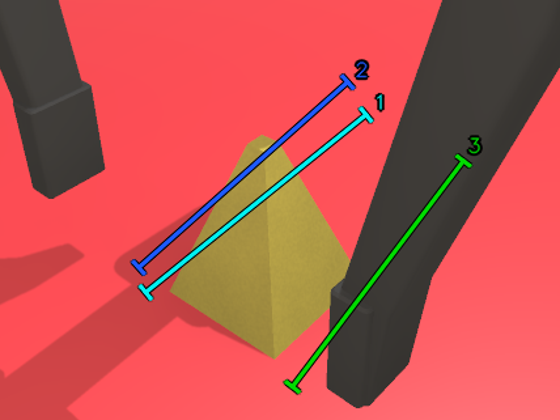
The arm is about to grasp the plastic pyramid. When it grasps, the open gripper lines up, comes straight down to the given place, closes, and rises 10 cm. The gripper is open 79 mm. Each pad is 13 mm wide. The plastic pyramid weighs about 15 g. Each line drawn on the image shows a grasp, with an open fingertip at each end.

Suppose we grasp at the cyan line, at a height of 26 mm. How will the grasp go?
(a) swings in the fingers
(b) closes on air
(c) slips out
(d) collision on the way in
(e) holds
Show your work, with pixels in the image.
Open fingertips: [145, 292] and [366, 114]
Way in: clear.
The fingers overlap it by 14 mm from their tips.
Width at the pads: 13 mm
Once gripped, the pads press on it about 20° from head-on.
Weight: about 15 g
Center of mass: [265, 247], 0 mm horizontally from the middle of where it's gripped
The pads can hold that.
Answer: e
